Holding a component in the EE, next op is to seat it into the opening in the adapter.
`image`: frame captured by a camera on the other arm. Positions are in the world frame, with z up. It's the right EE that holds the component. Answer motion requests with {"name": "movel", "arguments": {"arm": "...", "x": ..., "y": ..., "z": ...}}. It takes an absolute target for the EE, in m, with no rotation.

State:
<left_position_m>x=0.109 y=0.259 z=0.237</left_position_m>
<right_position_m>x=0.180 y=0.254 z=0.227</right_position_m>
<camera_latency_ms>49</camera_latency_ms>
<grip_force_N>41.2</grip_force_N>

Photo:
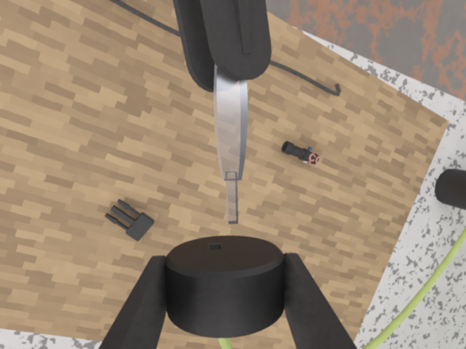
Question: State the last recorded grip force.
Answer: 41.2 N
